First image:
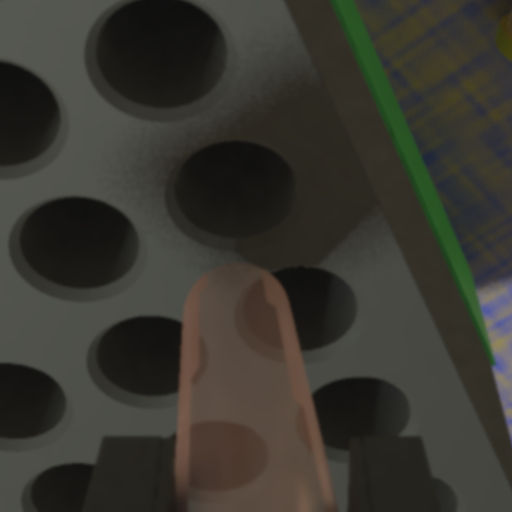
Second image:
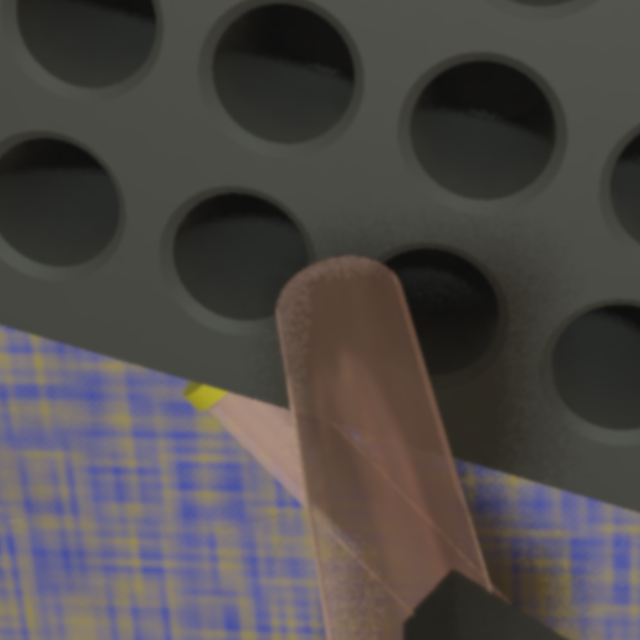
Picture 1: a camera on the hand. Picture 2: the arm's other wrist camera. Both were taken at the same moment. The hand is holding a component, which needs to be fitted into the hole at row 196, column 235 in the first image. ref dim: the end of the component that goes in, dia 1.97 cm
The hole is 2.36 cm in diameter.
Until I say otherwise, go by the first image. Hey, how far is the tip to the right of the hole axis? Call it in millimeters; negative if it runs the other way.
0.5
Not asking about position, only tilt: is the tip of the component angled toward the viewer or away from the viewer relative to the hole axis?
Away
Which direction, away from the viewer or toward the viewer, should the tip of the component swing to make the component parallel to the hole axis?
Toward
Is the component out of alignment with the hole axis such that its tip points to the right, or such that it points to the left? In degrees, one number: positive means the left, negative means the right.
2
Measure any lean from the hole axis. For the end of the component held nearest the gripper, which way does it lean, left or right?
right
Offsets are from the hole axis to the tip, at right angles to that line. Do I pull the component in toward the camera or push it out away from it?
Pull it in toward the camera, 15.3 mm.
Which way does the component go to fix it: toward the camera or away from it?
Toward the camera, 15.3 mm.
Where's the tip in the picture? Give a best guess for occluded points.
[236, 314]
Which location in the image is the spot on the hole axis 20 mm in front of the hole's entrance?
[234, 273]
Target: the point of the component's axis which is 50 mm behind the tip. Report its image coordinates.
[249, 448]
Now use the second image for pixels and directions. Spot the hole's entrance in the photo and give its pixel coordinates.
[428, 317]
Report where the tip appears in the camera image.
[339, 301]
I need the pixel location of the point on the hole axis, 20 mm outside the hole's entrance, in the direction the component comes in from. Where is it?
[414, 376]
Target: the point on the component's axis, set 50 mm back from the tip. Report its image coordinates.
[404, 588]
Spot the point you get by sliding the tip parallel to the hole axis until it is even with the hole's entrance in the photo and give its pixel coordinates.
[355, 263]
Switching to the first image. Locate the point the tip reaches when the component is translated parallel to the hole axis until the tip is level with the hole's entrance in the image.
[237, 258]
